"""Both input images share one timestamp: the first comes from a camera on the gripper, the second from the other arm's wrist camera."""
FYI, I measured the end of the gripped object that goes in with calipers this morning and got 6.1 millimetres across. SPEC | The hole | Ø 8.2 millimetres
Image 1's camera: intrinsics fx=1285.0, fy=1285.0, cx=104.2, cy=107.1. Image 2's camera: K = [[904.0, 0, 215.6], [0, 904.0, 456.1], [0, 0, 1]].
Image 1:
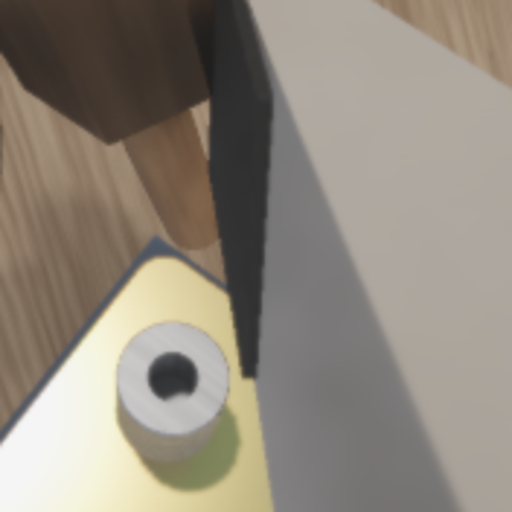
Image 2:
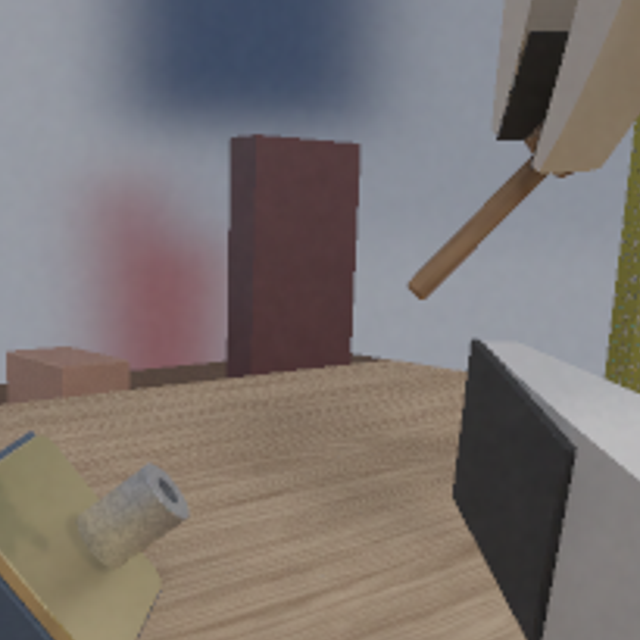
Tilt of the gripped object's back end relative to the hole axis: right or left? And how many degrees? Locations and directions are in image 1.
left, 10 degrees
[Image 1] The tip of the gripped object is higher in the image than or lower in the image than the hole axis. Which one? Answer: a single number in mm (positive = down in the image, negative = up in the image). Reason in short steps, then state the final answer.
Tip at [195, 222], hole at [173, 377]
Gap along the axis ≈ 81.5 mm
Pushed straight in, it lands at [162, 396]
Its miss has a component of 19.1 px down in the image
Scale that way ≈ 6.35 px/mm
Offset = 19.1 / 6.35 = 3.0 mm
So: 3.0
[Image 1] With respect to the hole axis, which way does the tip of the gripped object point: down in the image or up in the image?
up
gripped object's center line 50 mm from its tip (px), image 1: [106, 4]
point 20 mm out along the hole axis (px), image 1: [179, 345]
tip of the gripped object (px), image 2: [414, 293]
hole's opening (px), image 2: [168, 490]
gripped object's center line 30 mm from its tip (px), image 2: [504, 201]
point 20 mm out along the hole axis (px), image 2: [226, 448]
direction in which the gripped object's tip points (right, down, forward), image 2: [-0.69, 0.71, 0.16]
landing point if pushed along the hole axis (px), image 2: [159, 481]
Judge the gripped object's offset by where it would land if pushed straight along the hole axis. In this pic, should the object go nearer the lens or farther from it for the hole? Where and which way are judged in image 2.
Farther
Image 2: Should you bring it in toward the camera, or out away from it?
Out away from it
